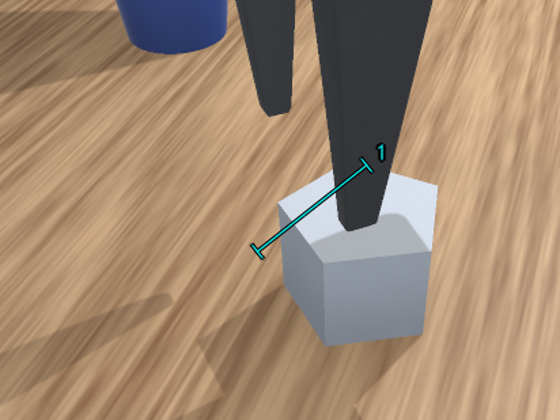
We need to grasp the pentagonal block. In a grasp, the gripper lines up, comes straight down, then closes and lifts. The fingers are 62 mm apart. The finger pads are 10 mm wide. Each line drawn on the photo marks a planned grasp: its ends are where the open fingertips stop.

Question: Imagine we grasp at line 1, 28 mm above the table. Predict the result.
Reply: It's held firmly, and lifts cleanly.
